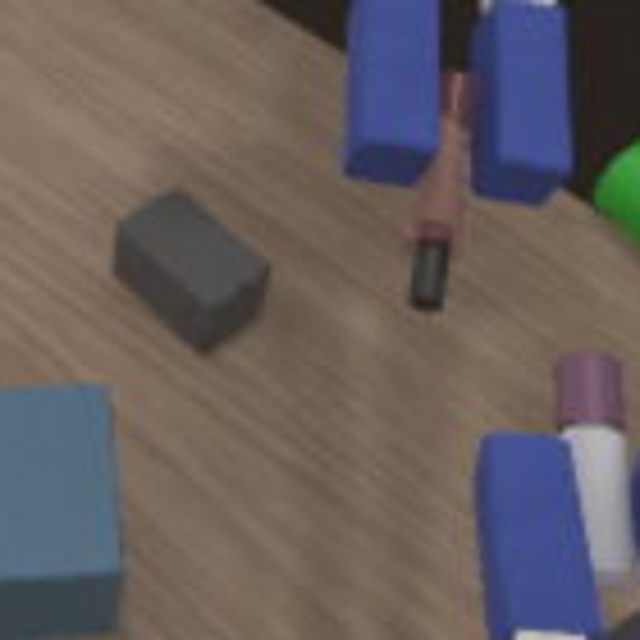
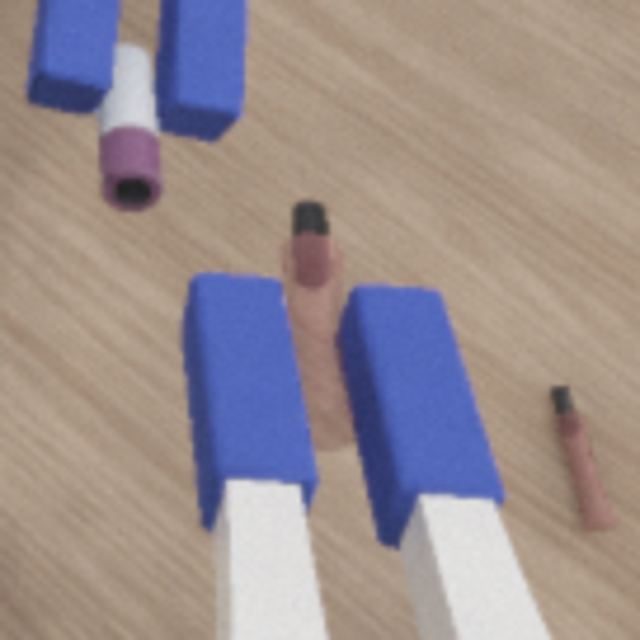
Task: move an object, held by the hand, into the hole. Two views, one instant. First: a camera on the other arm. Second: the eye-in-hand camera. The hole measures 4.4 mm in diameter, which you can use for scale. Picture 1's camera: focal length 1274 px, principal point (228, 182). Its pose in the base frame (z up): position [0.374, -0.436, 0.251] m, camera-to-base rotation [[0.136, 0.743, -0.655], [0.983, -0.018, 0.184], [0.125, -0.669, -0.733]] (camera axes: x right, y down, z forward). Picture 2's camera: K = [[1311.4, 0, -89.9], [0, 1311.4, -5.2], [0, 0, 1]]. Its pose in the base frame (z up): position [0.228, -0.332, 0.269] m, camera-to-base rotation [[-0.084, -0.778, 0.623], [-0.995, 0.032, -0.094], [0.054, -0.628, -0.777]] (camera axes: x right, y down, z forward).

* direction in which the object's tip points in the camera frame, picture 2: [0.21, -0.58, 0.79]
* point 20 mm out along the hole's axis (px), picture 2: (142, 328)
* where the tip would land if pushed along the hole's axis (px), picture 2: (304, 191)
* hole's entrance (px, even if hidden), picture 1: (587, 363)

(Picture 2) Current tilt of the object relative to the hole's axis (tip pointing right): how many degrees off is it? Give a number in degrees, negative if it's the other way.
7.2

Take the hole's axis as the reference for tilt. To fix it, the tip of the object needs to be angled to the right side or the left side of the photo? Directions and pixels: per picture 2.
It needs to be angled to the left side.
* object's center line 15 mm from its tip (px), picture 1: (441, 187)
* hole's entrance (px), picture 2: (132, 192)
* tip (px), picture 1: (425, 305)
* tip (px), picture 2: (309, 212)
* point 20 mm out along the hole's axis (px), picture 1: (578, 203)
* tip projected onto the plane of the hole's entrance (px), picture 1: (424, 333)

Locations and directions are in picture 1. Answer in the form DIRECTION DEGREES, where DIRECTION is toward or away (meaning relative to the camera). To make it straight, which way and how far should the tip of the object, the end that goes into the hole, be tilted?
away 3.0

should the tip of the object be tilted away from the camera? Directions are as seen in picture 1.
yes

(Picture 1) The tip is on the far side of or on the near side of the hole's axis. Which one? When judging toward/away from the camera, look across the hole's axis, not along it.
near side
